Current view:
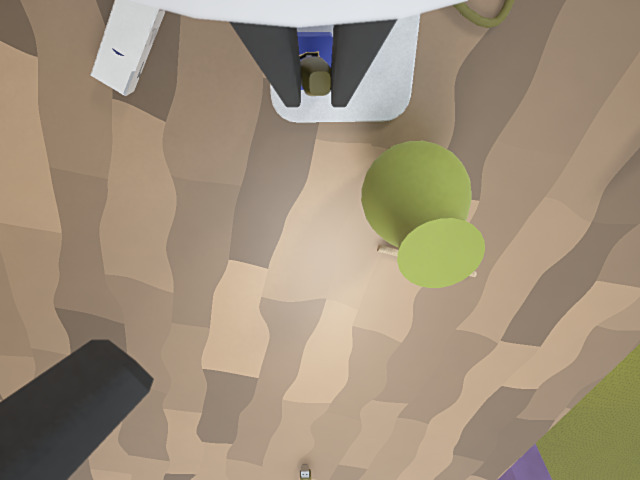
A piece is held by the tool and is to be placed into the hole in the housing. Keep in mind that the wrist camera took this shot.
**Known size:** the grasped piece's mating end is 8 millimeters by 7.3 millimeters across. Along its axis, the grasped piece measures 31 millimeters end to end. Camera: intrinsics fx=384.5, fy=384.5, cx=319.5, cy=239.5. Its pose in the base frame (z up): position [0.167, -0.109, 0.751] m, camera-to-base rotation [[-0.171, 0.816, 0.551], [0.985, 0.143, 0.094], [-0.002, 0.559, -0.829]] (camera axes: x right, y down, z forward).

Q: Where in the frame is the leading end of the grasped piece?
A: (308, 66)

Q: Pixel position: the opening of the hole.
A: (309, 64)

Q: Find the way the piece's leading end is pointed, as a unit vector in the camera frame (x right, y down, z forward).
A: [-0.15, -0.55, 0.82]

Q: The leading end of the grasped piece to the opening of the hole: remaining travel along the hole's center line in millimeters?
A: Hard to tell from nearly end-on: probably 0 to 16 mm. A look from the side would help.

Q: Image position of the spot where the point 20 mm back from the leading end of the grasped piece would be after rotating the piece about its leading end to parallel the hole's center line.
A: (307, 77)

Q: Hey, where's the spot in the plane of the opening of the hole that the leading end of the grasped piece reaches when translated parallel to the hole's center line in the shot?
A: (309, 64)

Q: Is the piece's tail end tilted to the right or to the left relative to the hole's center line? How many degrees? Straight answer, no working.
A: 9° right

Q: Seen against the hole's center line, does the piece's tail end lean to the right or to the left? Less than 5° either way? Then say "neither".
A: Right

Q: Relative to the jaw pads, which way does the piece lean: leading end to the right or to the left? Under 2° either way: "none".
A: Left

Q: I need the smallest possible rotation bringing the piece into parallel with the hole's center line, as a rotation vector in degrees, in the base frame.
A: [9, 1, 0]

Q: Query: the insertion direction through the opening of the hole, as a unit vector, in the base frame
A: [0.00, 0.00, -1.00]

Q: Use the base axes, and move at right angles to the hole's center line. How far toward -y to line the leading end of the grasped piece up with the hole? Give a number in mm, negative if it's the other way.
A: 0
